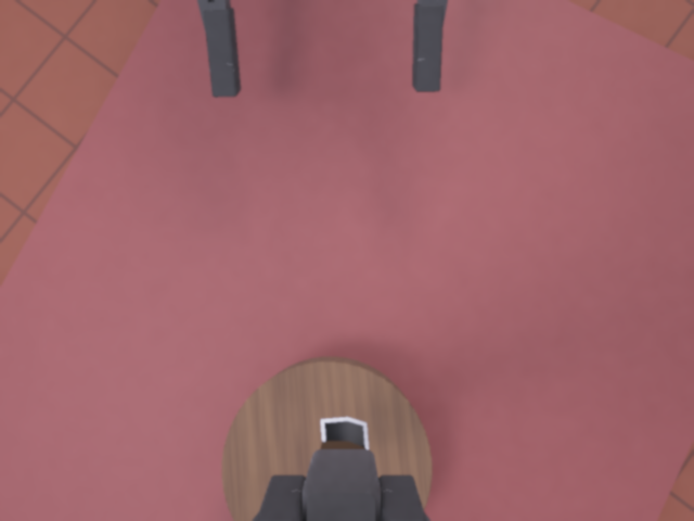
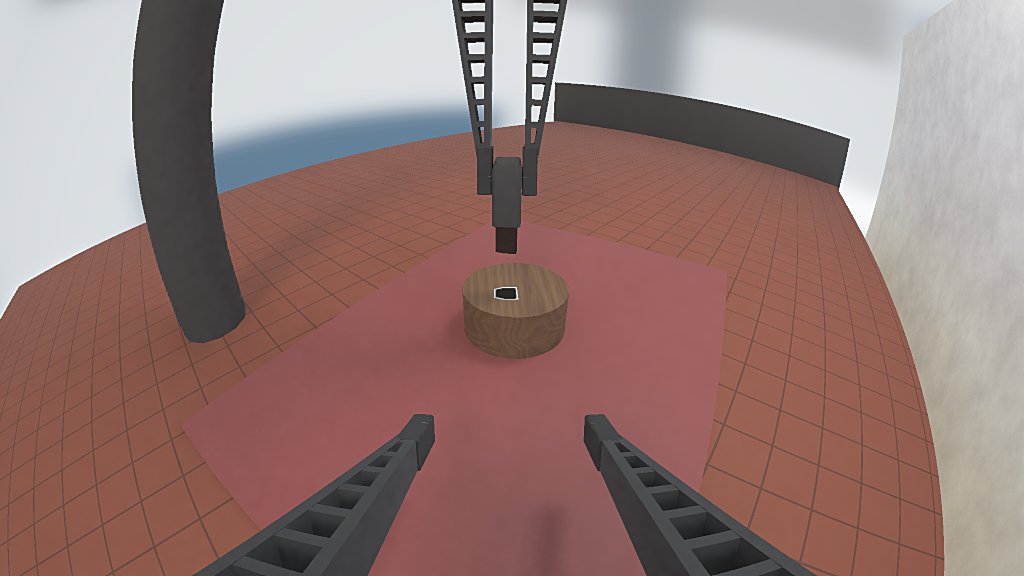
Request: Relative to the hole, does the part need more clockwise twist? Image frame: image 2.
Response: No.
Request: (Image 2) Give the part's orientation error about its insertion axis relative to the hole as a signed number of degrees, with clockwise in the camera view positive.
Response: 4.7°
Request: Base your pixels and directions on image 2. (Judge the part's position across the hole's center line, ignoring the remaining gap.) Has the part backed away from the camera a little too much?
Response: Yes
